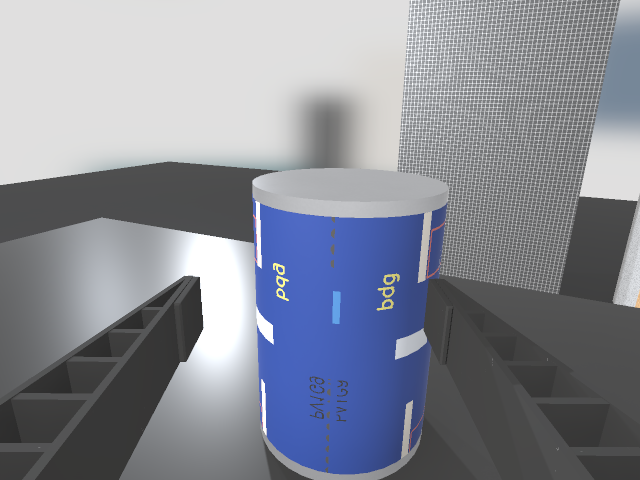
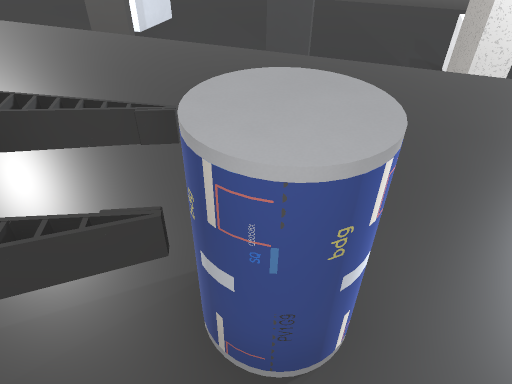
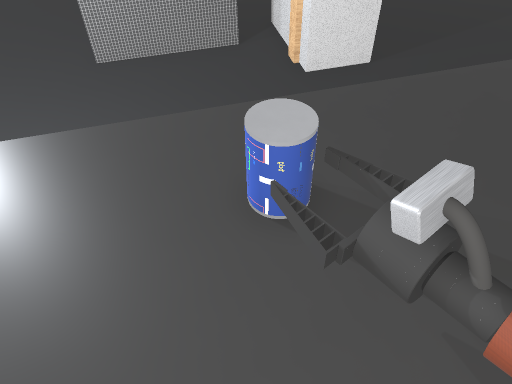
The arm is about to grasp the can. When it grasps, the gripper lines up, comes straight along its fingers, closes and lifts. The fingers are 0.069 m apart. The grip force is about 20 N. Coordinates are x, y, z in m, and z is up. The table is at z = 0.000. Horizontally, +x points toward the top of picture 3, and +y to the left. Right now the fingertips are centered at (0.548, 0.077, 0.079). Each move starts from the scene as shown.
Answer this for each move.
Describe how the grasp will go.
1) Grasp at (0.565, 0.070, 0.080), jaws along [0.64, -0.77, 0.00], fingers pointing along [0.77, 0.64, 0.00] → A finger catches its edge, and pushes it aside.
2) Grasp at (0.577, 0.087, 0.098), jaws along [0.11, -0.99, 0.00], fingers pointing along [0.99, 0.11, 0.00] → A finger hits the can on the way in.
